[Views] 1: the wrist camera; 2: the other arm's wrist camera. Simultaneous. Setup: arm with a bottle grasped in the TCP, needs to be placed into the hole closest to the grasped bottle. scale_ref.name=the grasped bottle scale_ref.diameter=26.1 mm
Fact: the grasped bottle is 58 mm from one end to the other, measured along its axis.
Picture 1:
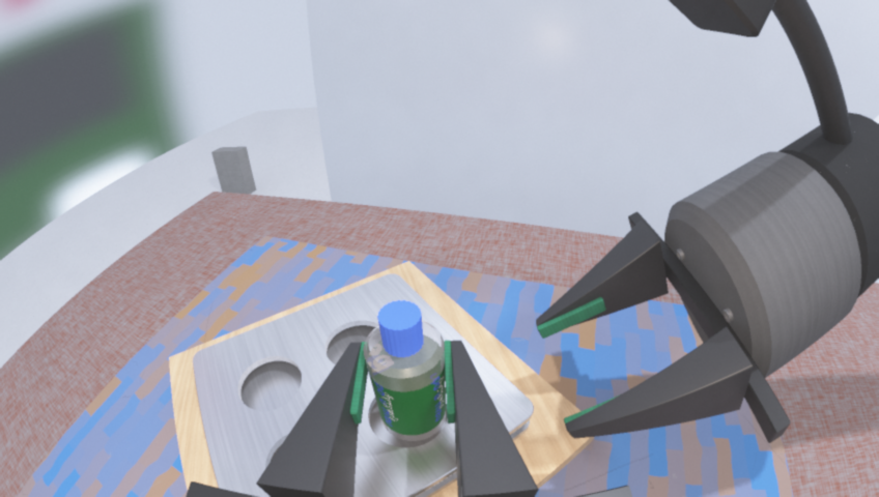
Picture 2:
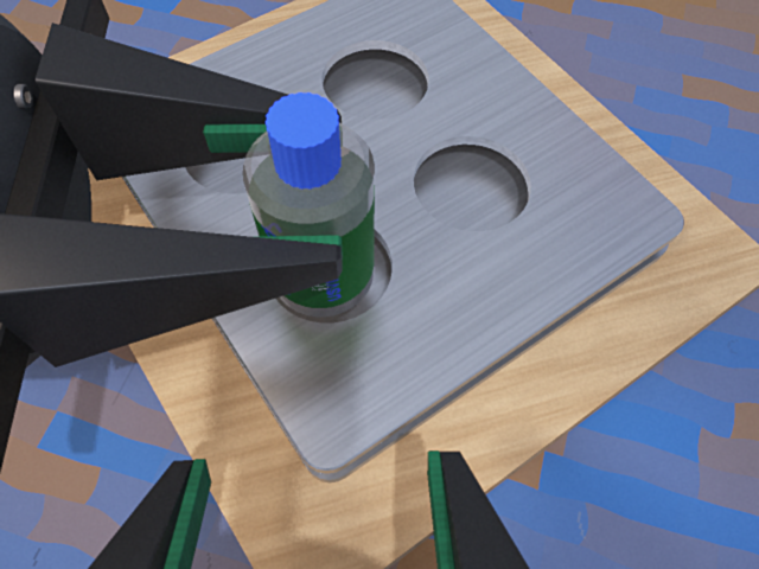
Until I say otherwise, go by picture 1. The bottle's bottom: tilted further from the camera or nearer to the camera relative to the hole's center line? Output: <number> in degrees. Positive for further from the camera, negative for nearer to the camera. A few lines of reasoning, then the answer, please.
If it were straight, the bottle would be seen about 31° from end-on
It's seen about 31° from end-on
Its rear end leans 31 - 31 = 0°
Final answer: 0

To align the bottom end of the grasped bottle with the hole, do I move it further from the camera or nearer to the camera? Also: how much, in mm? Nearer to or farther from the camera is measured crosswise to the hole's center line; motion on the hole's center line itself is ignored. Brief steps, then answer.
Picture 1: bottom at (413, 415), hole at (407, 412)
Picture 2: bottom at (323, 274), hole at (329, 265)
Let g be the gap along the axis, d the offset away from picture 1's camera, and s the offset to the right in picture 1
s ≈ 2.4 mm
In picture 1 it looks -1.5 mm out along the axis: 0.53 g + 0.85 d - 0.01 s = -1.5
In picture 2 it looks -1.8 mm across the axis (right is positive): 1.0 d + 0.05 s = -1.8
Solving: g = 0.3 mm, d = -1.9 mm
Final answer: further, 1.9 mm
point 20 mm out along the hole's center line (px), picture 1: (402, 385)
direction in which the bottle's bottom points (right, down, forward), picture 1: [0.03, 0.84, 0.55]
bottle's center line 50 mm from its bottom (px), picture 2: (306, 147)
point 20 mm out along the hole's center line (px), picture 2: (324, 223)
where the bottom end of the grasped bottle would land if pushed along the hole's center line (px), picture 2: (323, 274)
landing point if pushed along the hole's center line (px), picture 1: (413, 415)
